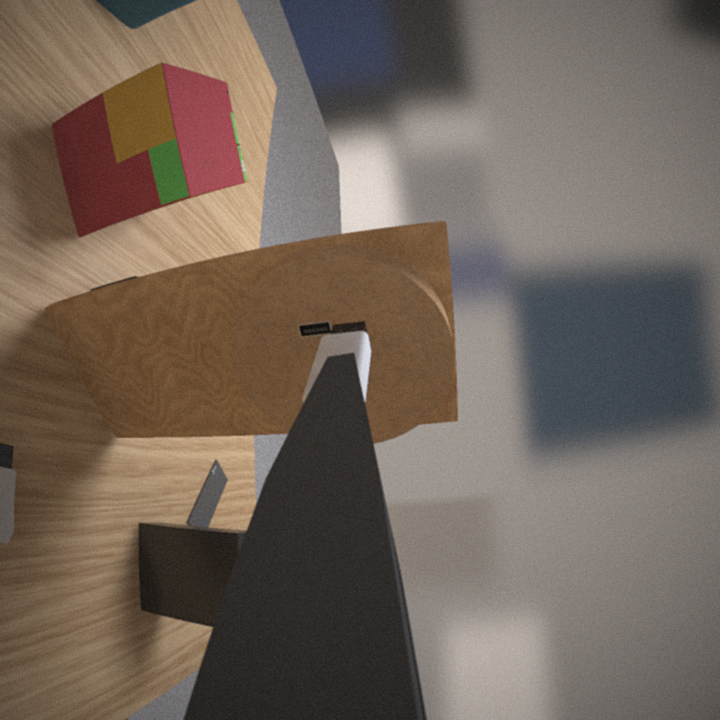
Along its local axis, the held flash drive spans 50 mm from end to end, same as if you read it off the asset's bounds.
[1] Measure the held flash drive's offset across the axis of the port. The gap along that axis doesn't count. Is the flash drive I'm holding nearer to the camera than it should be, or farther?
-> It's nearer than it should be.
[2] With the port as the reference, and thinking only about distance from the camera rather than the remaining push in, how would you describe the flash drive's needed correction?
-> Further from the camera
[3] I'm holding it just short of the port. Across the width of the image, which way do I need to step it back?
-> To the left.
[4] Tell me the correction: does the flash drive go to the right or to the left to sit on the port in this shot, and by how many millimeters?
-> To the left, 13 millimeters
